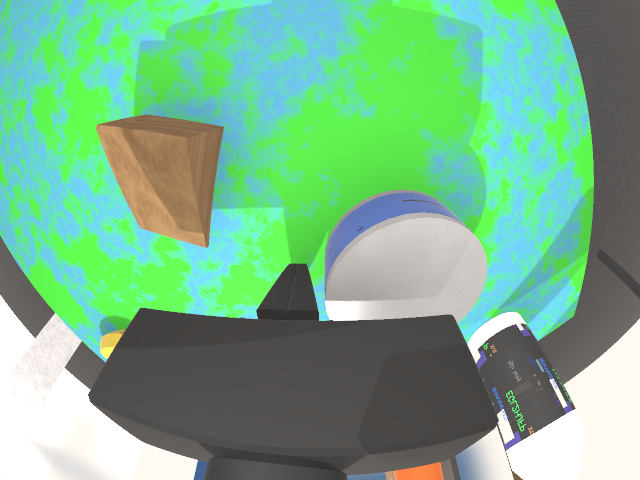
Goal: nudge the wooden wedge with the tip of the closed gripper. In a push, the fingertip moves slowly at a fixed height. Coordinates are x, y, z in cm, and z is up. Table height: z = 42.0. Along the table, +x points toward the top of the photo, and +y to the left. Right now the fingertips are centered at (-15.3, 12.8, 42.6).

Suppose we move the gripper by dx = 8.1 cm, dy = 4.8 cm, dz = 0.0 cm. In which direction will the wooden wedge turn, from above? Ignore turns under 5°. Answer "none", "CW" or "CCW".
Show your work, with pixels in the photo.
The push goes from (298, 273) to (194, 133).
In the photo, it goes mostly up.
The center of mass is at (163, 171). Projected to the push's height, it's at (171, 167).
The push's line passes right of the center of mass.
Pushing up, right of the center of mass, turns it counterclockwise.
Answer: CCW
